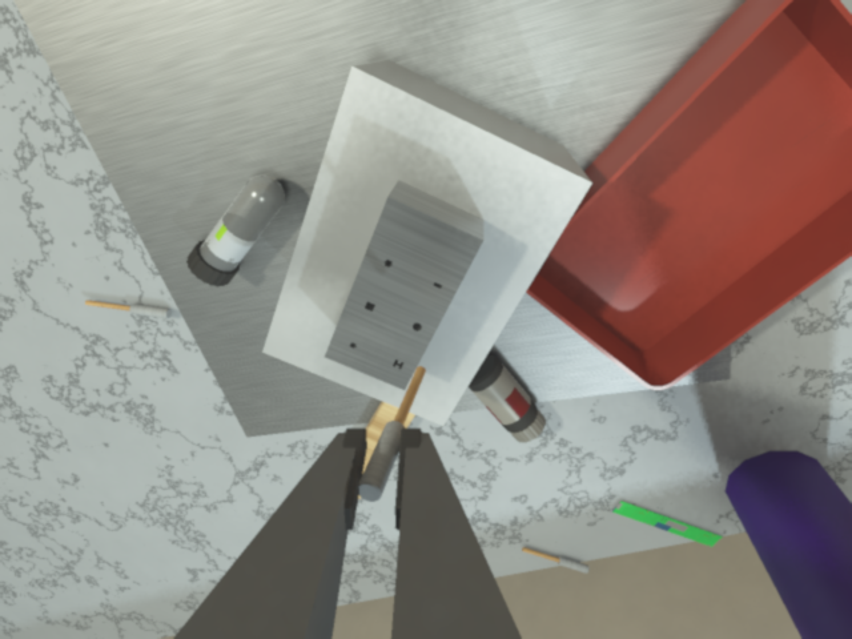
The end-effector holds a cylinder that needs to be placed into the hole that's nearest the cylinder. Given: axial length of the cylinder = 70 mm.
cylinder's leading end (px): [421, 370]
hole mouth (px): [417, 327]
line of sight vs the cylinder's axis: 36.3 deg
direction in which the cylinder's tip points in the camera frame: [0.23, -0.46, 0.86]
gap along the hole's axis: 32.8 mm
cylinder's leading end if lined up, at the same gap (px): [407, 365]
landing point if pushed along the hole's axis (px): [428, 331]
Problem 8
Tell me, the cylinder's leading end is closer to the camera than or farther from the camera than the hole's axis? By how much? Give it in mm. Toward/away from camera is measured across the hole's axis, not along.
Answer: farther, 1.1 mm
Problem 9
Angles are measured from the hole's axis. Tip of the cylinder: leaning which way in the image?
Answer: Right
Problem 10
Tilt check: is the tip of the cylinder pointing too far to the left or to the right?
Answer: right
